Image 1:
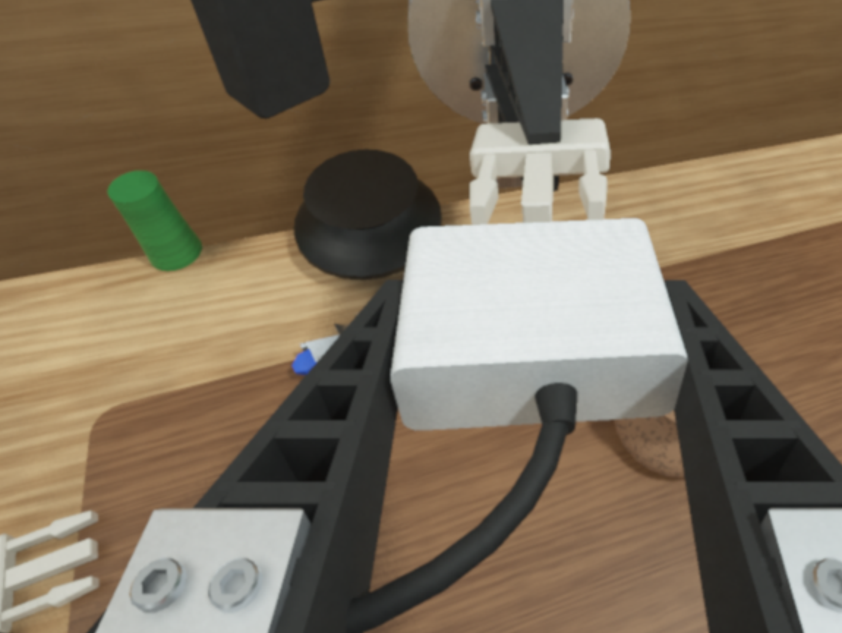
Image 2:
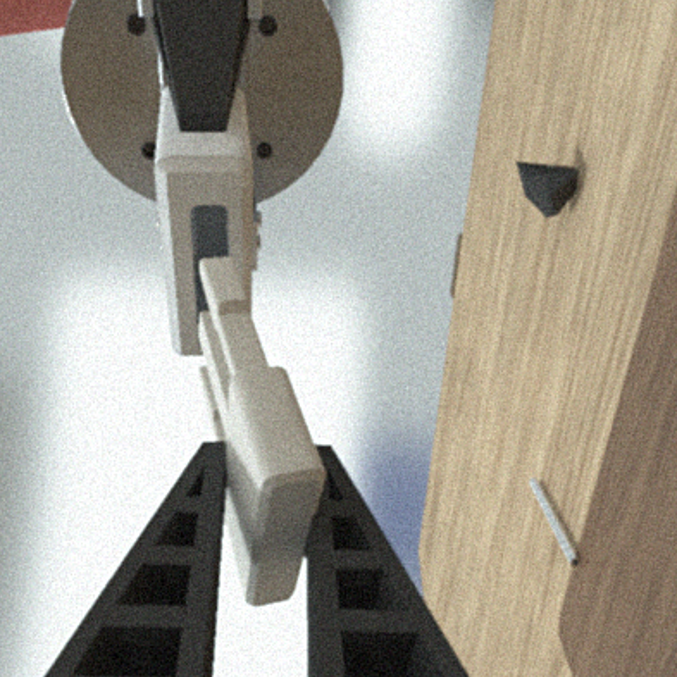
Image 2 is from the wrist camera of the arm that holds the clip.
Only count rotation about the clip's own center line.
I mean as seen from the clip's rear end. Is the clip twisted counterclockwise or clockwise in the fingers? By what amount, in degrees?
4 degrees clockwise

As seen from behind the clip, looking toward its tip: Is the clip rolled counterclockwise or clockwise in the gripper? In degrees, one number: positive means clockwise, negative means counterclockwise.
4

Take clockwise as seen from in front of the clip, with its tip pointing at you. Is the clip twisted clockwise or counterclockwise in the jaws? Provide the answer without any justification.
Counterclockwise
